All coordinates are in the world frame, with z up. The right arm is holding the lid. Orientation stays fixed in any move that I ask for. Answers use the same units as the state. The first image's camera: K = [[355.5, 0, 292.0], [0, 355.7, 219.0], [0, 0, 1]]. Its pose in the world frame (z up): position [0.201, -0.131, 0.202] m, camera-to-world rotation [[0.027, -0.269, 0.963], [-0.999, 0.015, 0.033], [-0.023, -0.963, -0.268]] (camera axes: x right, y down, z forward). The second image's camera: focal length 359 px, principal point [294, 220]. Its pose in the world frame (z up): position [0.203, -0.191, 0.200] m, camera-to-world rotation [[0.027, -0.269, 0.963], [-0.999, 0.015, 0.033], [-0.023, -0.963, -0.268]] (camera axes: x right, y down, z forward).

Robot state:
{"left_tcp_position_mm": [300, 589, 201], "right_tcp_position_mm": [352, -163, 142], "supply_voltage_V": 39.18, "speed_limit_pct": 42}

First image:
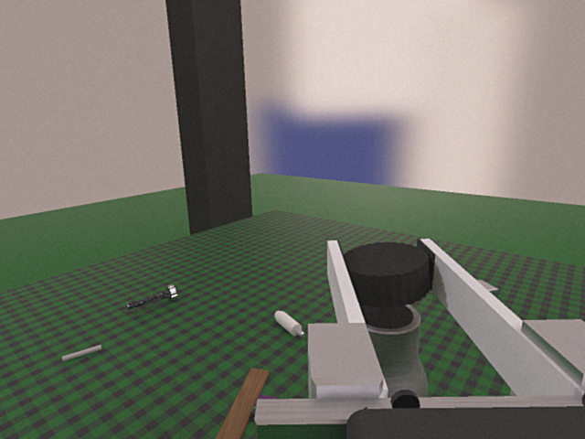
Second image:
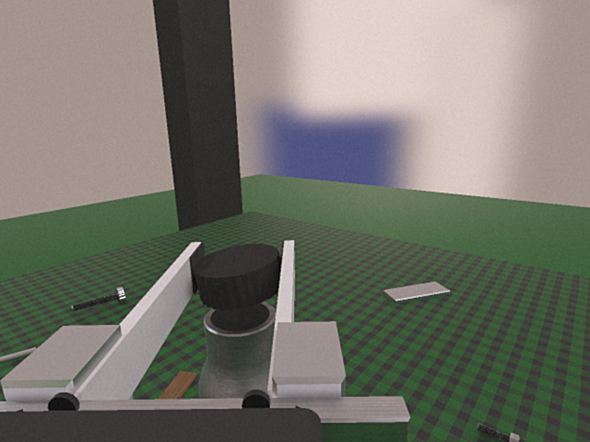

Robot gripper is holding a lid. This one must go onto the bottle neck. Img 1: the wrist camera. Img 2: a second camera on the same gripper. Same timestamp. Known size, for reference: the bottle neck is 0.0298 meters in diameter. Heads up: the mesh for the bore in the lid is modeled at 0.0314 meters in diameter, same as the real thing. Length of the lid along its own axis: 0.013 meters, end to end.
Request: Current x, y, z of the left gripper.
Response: [300, 589, 201]
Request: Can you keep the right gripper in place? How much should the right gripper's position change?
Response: [0, 0, 0]
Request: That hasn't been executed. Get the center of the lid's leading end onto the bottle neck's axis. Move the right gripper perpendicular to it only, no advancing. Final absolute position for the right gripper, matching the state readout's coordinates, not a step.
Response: [349, -162, 142]
